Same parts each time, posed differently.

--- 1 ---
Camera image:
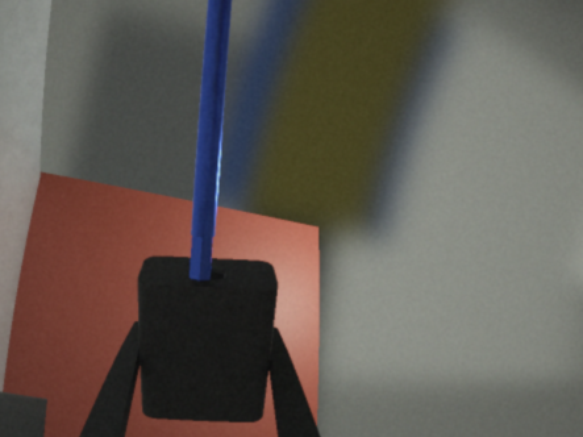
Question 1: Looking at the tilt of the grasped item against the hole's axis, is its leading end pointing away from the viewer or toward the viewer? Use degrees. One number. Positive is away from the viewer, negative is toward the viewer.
-9
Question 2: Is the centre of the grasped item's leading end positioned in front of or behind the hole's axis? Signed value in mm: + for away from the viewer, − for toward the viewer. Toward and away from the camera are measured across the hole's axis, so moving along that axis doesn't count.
-6
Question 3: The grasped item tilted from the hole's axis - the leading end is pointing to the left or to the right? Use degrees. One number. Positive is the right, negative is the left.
-1
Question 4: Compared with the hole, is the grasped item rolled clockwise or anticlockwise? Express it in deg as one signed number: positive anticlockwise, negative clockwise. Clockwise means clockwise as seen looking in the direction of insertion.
-3
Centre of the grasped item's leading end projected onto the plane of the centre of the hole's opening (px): [199, 283]
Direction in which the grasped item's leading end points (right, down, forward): [-0.07, 0.98, 0.18]

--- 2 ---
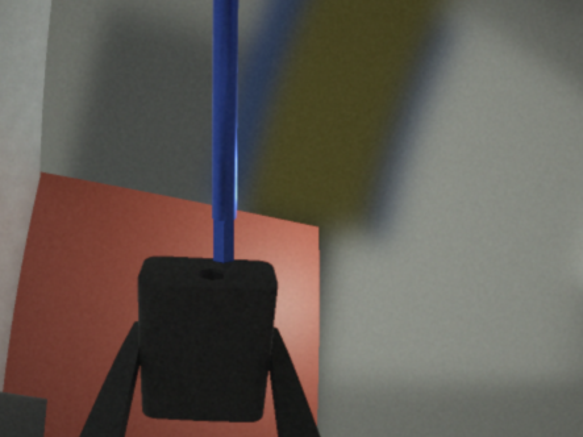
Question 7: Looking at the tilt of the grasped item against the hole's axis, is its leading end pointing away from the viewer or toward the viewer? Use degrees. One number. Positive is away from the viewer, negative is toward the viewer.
-1
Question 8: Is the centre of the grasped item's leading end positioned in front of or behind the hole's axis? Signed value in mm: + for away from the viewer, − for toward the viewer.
-3
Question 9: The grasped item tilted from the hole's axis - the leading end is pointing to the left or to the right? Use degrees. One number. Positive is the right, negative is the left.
3
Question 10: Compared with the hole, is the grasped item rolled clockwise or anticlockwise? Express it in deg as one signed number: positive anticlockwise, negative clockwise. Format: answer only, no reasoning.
0
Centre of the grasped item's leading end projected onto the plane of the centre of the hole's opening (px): [222, 280]
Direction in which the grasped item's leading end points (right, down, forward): [-0.01, 0.95, 0.32]

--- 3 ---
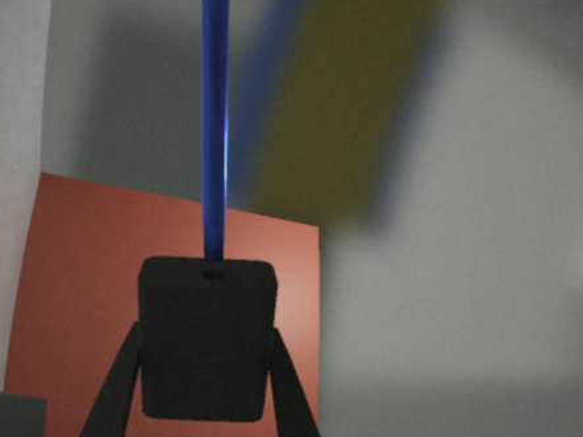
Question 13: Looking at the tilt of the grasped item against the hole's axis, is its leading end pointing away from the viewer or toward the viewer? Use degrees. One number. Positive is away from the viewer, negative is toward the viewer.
12
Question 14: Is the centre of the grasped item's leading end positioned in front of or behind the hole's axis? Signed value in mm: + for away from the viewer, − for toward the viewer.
0
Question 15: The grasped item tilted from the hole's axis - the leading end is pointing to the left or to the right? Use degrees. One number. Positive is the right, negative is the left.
2
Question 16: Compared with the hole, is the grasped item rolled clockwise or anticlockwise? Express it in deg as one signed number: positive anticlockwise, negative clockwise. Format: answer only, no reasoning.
3
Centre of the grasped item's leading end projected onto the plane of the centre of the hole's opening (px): [212, 273]
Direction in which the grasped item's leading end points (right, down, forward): [-0.02, 0.86, 0.52]

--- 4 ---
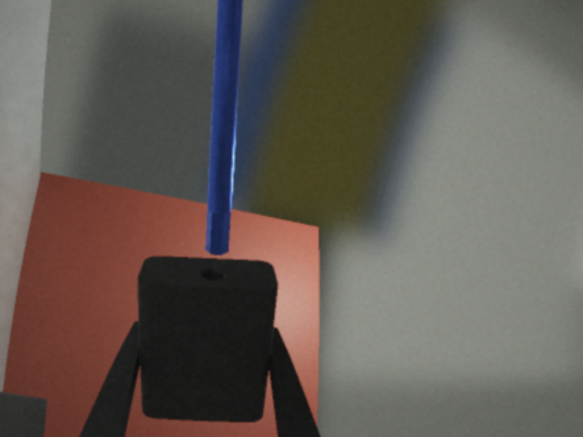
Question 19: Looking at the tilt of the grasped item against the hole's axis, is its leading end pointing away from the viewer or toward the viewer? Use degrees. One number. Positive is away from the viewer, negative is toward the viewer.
0
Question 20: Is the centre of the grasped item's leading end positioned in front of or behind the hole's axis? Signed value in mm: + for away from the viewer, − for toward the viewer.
-3
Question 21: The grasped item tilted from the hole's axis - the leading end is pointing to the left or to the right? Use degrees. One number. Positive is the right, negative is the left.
0
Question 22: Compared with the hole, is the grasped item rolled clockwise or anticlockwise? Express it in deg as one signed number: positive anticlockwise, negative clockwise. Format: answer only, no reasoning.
23
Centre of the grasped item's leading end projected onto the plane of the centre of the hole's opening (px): [215, 279]
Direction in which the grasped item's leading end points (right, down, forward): [-0.05, 0.94, 0.33]

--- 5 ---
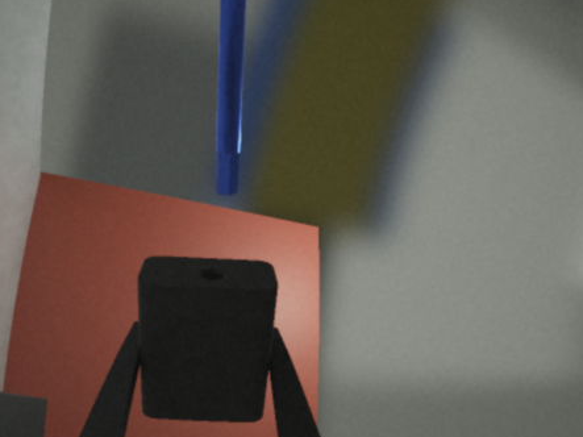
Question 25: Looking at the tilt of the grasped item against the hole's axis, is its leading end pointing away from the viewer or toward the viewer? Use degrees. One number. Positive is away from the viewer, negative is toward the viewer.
9
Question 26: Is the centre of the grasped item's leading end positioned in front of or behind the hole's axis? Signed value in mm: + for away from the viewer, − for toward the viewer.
3
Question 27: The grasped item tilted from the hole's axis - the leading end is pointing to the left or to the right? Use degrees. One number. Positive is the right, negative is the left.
1
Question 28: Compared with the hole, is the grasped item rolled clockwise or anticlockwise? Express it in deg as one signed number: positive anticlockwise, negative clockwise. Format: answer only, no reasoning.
10
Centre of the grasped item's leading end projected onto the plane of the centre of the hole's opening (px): [222, 270]
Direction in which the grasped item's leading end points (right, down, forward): [-0.03, 0.88, 0.48]
